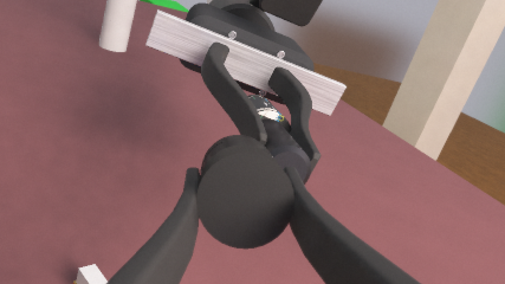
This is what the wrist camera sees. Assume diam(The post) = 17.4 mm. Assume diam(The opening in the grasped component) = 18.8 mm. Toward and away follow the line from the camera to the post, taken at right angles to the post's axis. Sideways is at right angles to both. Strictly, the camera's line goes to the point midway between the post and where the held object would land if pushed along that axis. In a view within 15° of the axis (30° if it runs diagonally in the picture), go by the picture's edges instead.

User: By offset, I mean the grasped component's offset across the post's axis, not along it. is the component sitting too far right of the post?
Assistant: no
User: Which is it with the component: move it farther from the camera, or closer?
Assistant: Move it farther from the camera, 7.8 mm.
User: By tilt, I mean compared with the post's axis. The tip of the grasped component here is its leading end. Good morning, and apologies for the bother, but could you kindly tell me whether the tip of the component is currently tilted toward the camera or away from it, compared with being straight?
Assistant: Away
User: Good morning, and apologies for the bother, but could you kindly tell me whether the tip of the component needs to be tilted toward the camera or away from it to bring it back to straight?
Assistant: Toward
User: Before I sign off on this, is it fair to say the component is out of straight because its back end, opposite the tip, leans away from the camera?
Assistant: No
